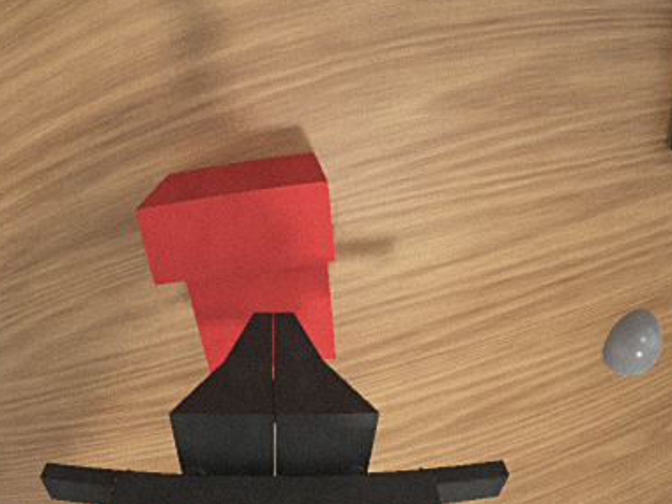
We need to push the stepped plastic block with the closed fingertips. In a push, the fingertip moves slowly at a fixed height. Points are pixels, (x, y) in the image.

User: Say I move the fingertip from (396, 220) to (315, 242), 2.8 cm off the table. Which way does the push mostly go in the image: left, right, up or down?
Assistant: left

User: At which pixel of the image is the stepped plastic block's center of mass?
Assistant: (249, 248)

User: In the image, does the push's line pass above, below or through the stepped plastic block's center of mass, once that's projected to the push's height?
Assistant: Through it

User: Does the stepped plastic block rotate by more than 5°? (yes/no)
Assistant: no
